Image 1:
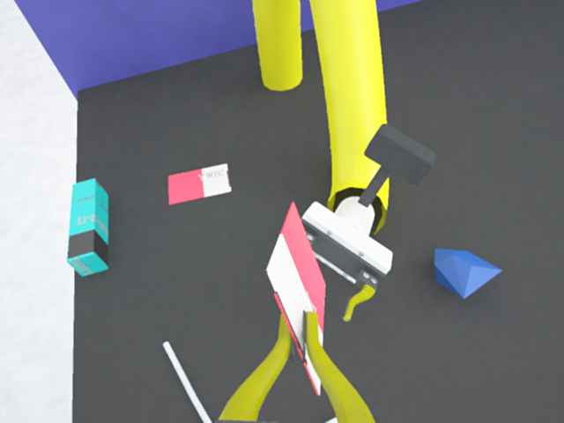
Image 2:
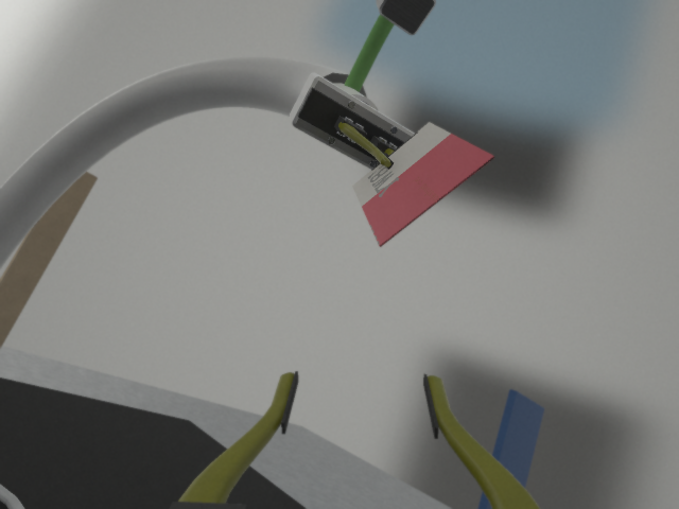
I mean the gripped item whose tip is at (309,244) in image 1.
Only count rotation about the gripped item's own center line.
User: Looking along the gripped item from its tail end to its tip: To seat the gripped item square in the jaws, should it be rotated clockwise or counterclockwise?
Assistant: Clockwise

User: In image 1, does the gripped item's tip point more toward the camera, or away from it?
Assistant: Away

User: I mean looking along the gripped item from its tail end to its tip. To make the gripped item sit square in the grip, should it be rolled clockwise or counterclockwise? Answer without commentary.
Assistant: Clockwise

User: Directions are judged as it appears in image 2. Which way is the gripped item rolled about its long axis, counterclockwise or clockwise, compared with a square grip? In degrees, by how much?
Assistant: 20 deg clockwise

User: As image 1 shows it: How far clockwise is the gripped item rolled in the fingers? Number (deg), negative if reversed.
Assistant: -20
